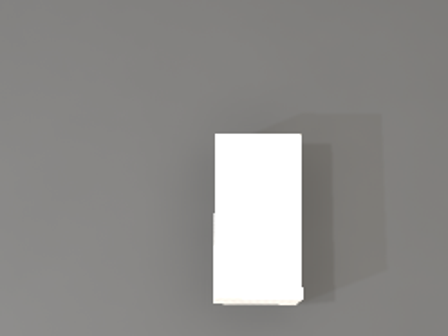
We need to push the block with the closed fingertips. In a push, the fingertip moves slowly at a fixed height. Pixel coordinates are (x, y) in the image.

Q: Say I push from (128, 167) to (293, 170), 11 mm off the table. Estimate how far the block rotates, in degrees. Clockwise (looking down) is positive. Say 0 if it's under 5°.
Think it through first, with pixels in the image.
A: In the image, it goes mostly right.
The center of mass is at (256, 220).
The push's line passes above the center of mass.
Pushing right, above the center of mass, turns it clockwise.
Answer: 48
